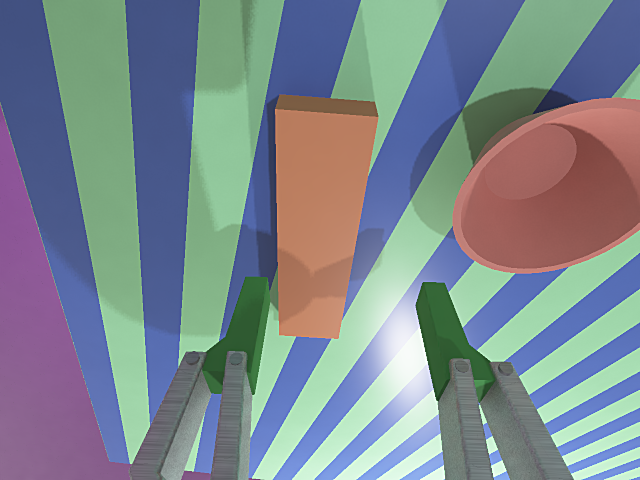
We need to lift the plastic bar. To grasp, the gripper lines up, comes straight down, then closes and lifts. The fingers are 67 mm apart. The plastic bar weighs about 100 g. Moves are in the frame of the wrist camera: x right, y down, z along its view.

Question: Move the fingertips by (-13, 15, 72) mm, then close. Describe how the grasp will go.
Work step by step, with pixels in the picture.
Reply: Open fingertips: (264, 298) and (367, 301)
Their height above the table: 12 mm
Way in: clear.
The fingers overlap it by 5 mm from their tips.
Width at the pads: 42 mm
Once gripped, the pads press on it head-on.
Weight: about 100 g
Center of mass: (316, 245), 45 mm horizontally from the middle of where it's gripped
The pads can hold that.
Answer: It's held firmly, and lifts cleanly.
